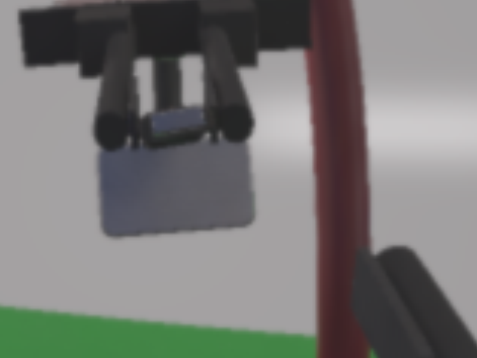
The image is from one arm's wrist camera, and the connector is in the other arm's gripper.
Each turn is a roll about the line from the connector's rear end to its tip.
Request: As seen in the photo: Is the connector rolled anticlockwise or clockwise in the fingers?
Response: anticlockwise
